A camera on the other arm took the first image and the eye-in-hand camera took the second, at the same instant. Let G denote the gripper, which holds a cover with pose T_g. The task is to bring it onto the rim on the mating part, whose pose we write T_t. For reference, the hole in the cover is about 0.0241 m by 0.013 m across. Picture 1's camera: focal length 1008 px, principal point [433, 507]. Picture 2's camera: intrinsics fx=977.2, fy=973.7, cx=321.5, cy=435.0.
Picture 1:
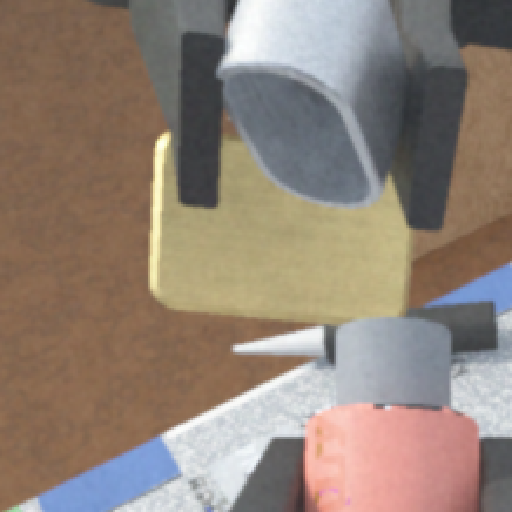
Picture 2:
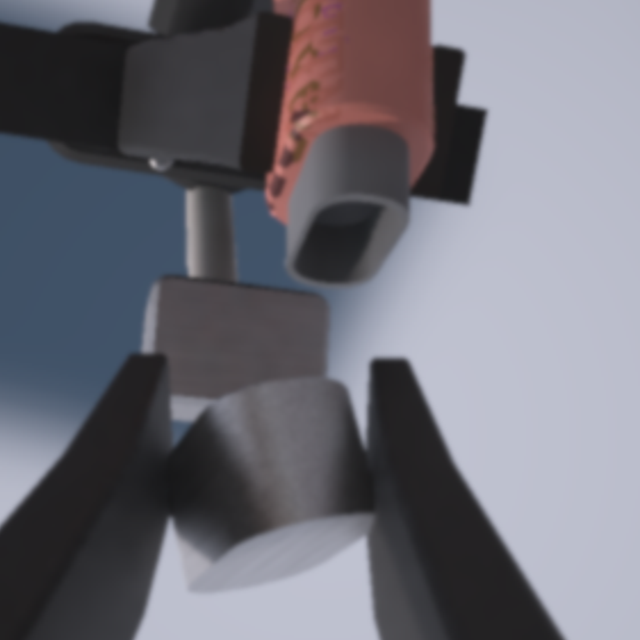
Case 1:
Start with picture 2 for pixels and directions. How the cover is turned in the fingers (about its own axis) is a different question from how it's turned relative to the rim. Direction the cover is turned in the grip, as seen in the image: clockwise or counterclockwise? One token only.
clockwise
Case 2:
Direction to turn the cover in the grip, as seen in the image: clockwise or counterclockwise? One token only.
counterclockwise
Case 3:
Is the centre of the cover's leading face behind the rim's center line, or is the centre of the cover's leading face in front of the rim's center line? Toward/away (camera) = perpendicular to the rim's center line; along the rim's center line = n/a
In front
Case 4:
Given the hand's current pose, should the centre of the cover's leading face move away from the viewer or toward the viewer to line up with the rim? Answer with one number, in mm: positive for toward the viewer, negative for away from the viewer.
-4.5
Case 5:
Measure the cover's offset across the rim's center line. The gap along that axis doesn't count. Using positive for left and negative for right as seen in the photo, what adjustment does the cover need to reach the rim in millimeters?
-9.8 mm
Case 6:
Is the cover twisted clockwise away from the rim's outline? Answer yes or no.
Yes
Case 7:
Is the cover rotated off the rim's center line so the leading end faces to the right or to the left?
Left
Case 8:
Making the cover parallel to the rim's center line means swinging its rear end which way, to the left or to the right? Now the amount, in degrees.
Left, 15 degrees
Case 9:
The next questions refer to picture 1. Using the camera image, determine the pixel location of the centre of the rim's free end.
[395, 352]
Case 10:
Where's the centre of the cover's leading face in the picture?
[301, 144]
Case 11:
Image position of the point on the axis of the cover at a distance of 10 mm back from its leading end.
[326, 66]
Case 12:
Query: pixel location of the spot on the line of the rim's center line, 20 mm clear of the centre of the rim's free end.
[396, 172]
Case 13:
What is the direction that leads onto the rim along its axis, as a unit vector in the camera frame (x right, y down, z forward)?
[0.00, 0.99, -0.14]
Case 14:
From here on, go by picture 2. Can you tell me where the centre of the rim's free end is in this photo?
[345, 245]
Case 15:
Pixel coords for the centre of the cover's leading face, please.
[250, 430]
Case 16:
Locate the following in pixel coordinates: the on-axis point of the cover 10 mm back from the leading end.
[272, 520]
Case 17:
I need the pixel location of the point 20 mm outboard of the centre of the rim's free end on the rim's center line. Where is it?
[343, 406]
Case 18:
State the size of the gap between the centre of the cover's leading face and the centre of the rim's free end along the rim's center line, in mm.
24.5 mm
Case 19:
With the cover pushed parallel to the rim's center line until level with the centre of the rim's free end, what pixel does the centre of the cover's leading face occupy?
[259, 223]
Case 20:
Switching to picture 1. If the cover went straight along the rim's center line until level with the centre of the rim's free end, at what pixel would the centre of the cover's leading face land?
[297, 359]
